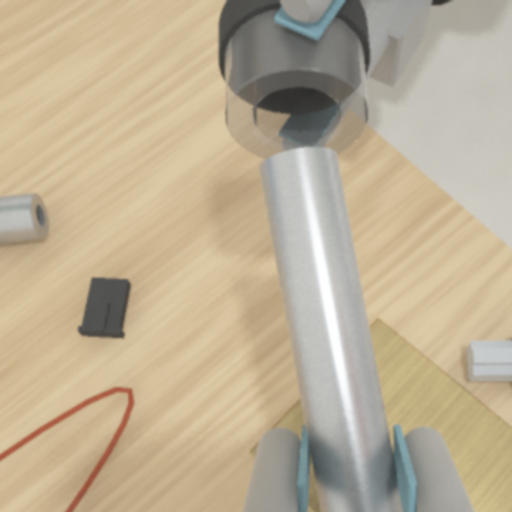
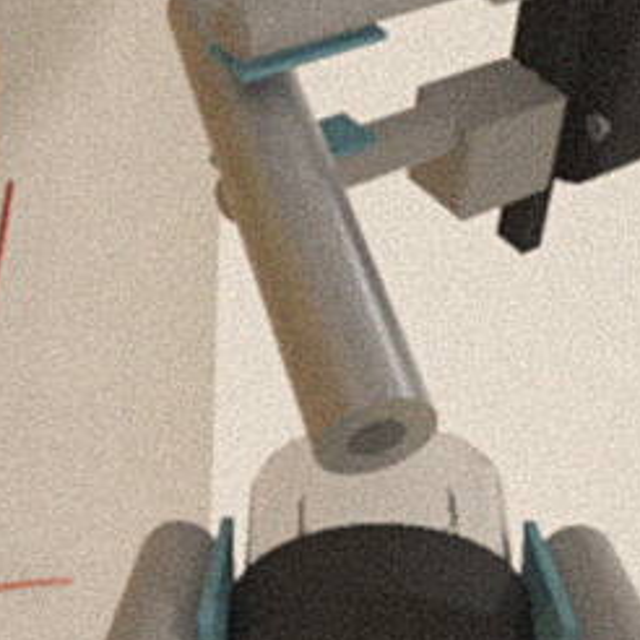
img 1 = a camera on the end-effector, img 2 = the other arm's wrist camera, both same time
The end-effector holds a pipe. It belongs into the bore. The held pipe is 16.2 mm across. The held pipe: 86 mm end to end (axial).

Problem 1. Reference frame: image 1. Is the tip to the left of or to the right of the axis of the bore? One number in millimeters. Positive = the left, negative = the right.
+0.2

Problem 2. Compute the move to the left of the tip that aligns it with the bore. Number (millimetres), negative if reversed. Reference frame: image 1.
-0.2
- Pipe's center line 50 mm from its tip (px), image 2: (272, 159)

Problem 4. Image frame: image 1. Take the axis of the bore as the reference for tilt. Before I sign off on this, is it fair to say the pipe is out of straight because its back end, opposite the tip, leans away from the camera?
Yes
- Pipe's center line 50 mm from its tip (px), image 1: (342, 405)

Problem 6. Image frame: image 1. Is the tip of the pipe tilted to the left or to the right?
The tip is tilted to the left.

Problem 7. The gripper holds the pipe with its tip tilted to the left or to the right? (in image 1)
The tip is tilted to the left.
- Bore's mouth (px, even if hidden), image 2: (377, 502)
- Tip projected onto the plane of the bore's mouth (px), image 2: (377, 503)
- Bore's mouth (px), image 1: (297, 121)
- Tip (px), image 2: (376, 438)
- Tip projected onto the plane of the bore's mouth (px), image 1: (296, 121)
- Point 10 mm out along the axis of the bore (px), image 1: (299, 161)
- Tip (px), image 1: (297, 162)

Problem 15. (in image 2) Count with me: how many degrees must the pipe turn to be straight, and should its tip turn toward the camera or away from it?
9 degrees, toward the camera.
